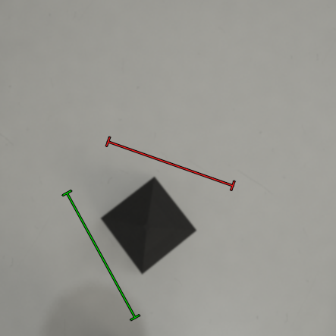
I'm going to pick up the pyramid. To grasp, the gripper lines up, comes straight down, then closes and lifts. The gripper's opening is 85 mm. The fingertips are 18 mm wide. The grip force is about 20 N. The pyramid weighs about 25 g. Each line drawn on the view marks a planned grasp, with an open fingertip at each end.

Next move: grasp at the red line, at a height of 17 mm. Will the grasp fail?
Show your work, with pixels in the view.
Open fingertips: [108, 141] and [232, 185]
Way in: clear.
Between the pads: nothing. They close 15 mm to the side of it.
Answer: Yes
